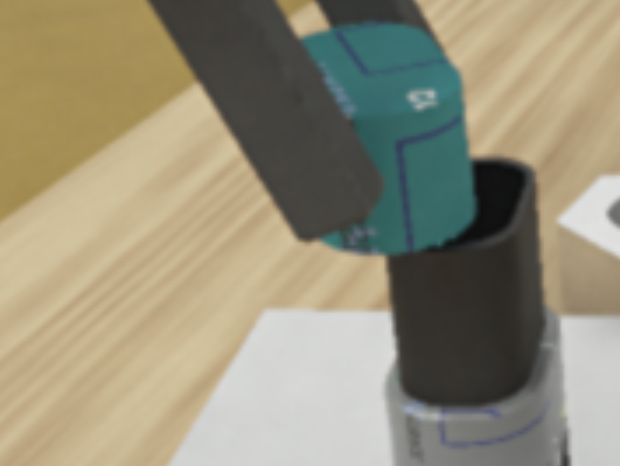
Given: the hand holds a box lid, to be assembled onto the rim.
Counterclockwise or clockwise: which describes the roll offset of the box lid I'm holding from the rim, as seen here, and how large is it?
Counterclockwise, 27.7°.
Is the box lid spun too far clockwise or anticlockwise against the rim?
anticlockwise
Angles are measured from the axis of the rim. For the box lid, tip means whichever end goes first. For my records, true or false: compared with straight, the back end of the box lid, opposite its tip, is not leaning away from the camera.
True
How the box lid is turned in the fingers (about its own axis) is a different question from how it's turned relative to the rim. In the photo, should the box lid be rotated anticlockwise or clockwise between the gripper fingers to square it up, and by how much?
It should be rotated 27.7° clockwise between the fingers.
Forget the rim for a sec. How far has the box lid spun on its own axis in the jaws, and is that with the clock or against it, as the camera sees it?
27.7 degrees against the clock
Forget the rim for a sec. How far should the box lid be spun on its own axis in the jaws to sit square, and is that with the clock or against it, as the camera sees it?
27.7 degrees with the clock
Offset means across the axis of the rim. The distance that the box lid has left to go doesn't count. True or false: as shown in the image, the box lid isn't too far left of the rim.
False
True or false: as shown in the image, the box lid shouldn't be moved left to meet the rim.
True
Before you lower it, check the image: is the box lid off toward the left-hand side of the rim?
Yes
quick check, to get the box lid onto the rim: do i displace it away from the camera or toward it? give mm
toward the camera, 2.2 mm
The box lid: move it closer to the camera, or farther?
Closer
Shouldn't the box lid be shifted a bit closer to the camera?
Yes
